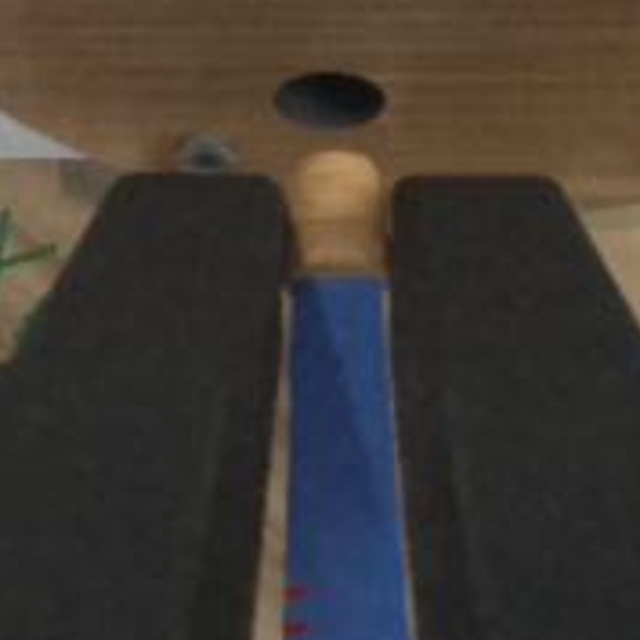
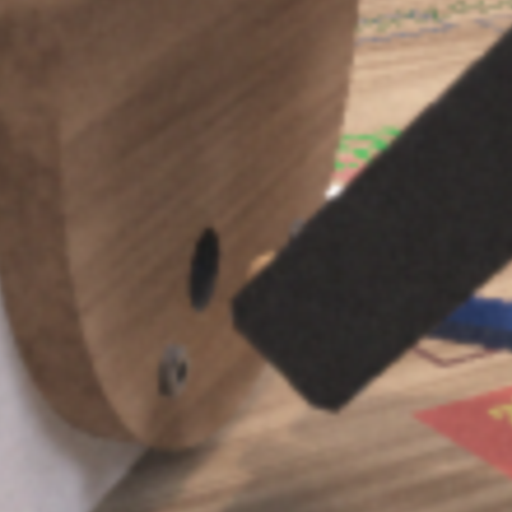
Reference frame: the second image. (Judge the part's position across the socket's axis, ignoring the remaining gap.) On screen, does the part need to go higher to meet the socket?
Yes
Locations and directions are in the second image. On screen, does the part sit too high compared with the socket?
No
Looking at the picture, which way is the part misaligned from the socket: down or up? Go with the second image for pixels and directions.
Down
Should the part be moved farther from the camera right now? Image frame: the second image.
No
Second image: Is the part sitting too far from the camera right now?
Yes
